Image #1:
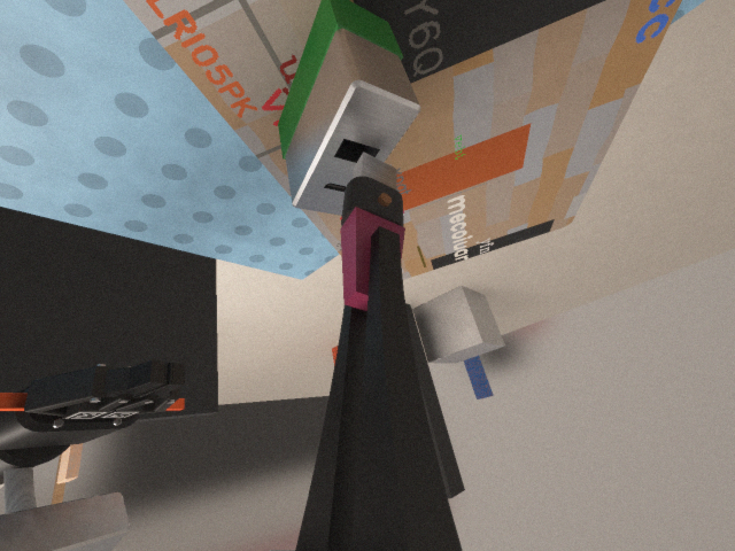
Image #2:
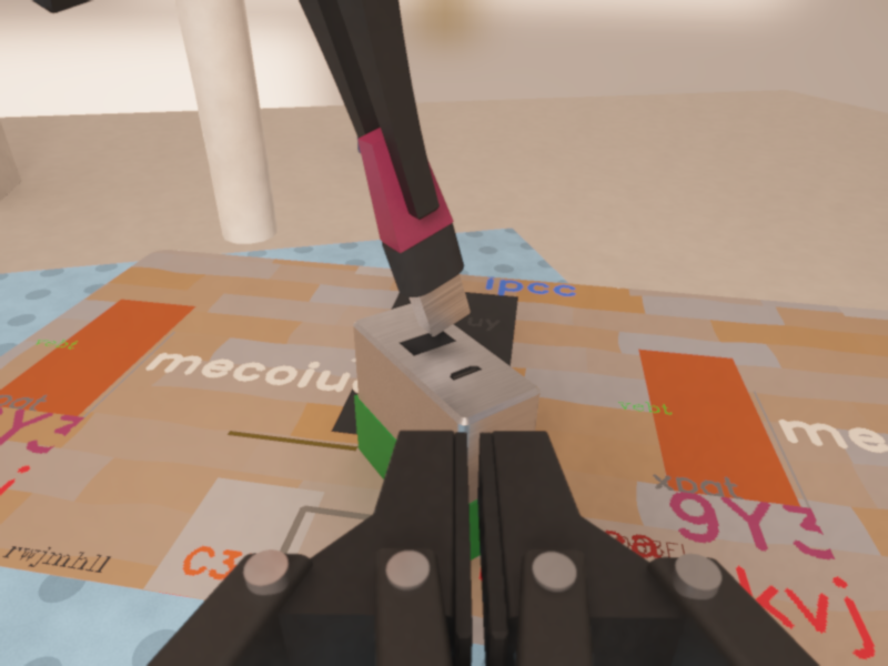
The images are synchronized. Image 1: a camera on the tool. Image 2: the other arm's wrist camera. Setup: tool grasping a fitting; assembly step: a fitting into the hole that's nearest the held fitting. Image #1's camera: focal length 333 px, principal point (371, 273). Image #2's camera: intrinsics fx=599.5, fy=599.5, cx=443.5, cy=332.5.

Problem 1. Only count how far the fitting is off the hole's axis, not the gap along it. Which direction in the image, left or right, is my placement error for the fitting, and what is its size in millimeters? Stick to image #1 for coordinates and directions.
Right, 7.2 mm

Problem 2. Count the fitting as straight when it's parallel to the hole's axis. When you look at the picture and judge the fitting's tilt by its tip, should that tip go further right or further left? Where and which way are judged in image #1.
The tip should go further left.

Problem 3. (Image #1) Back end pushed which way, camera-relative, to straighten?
Away from the camera.

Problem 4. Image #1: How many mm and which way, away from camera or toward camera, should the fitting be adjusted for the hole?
5.8 mm toward the camera.

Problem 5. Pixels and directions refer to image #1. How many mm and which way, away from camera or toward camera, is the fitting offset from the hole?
5.8 mm away from the camera.
